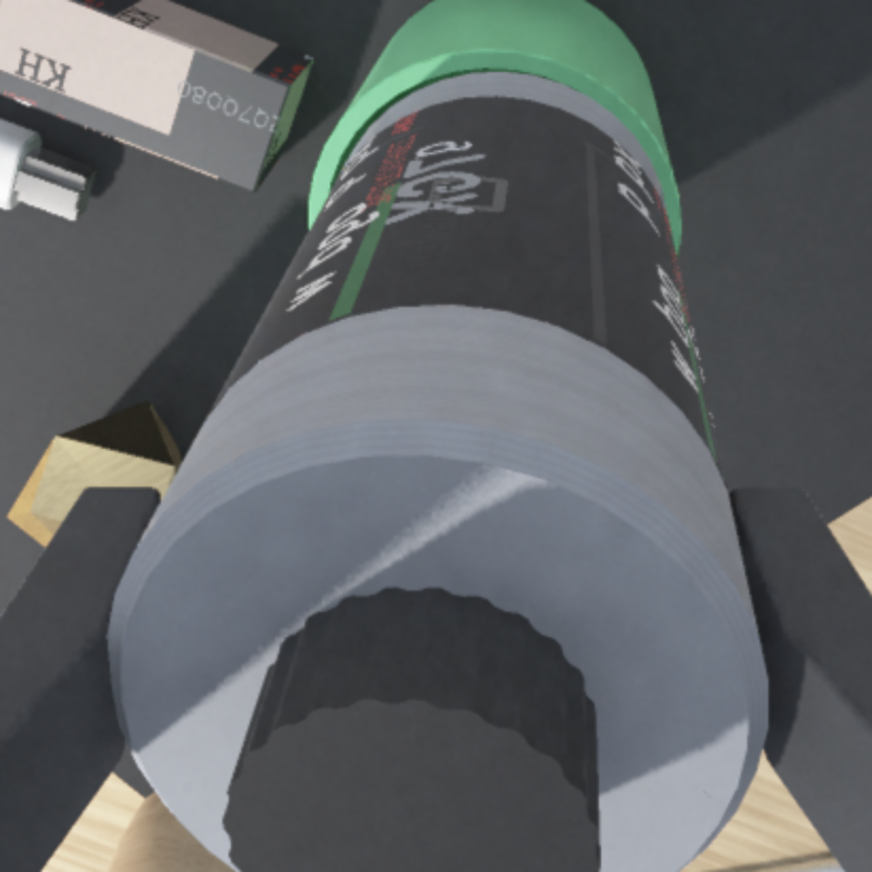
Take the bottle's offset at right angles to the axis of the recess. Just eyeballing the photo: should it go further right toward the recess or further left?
It should go further left.
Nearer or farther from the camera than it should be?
nearer
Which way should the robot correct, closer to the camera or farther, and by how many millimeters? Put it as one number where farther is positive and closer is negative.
+0.8 mm
